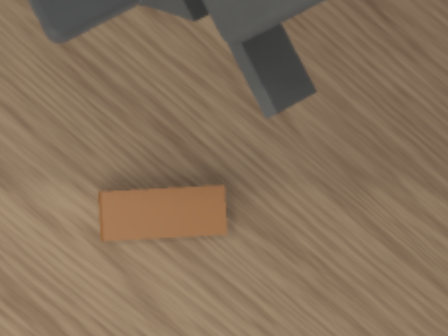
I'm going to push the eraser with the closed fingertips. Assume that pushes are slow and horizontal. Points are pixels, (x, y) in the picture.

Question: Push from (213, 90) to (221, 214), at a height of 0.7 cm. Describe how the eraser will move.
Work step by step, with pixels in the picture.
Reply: In the picture, it goes mostly down.
The center of mass is at (162, 212).
The push's line passes right of the center of mass.
Pushing down, right of the center of mass, turns it clockwise.
Answer: It slides, and turns clockwise by about 25° (seen from above).
